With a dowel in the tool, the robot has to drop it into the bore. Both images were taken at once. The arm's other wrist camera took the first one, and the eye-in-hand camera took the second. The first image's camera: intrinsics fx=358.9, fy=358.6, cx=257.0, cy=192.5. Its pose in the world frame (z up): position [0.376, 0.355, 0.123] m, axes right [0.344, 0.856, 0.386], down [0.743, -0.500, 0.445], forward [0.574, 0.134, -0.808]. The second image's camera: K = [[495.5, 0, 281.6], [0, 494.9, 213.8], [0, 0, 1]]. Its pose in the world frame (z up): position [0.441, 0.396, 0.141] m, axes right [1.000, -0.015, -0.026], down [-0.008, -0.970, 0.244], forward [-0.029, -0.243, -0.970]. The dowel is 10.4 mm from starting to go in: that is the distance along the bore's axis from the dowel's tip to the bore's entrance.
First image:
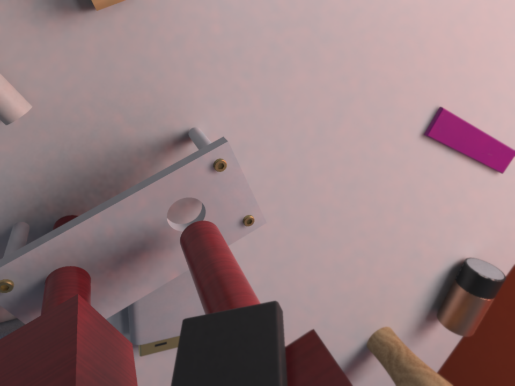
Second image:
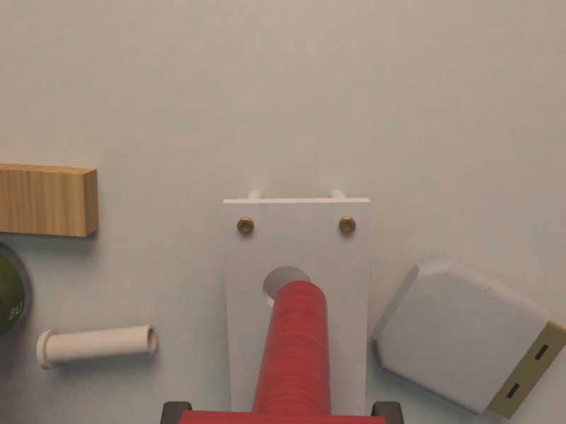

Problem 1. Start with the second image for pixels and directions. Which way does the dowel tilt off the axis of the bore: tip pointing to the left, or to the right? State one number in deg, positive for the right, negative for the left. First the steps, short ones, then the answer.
Tip at (300, 305)
30 mm back along its center line: (294, 380)
If it were straight, that would be at (302, 380)
The difference has a component of 8.1 px to the left
At about 5.9 px/mm, that's 8.1 / 5.9 = 1.4 mm
Its rear end leans asin(1.4 / 30) = 3° that way, so its tip points to the right
So: +3
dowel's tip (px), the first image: (200, 238)
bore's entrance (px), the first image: (186, 214)
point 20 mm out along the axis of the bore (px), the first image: (203, 251)
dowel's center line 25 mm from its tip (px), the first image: (224, 292)
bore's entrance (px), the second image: (287, 289)
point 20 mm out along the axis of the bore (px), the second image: (286, 326)
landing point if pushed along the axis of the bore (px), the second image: (300, 287)
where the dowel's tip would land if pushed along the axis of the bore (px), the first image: (192, 220)
